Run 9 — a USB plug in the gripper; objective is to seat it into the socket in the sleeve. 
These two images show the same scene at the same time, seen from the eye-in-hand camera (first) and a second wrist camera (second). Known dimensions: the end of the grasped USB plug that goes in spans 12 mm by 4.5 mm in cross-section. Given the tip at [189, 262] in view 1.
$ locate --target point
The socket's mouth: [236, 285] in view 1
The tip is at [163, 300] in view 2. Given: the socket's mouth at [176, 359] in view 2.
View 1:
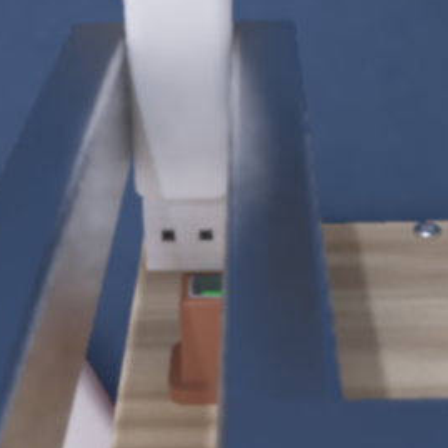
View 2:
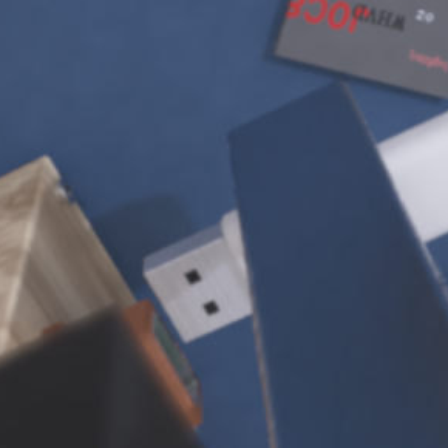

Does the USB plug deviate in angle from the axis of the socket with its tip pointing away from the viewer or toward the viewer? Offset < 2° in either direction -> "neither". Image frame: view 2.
neither
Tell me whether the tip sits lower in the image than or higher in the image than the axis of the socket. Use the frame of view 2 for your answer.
higher
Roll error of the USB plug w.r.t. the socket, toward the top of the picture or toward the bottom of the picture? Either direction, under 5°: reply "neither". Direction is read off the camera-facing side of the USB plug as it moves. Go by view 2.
neither
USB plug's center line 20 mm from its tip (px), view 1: [184, 135]
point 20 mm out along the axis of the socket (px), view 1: [232, 157]
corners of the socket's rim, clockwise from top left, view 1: [192, 277], [279, 275], [281, 294], [191, 296]
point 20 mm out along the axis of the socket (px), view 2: [311, 299]
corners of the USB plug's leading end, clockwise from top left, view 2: [143, 256], [183, 324], [184, 344], [142, 274]
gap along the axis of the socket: 1.7 mm
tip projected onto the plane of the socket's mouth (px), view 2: [152, 305]
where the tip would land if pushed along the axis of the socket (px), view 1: [189, 272]
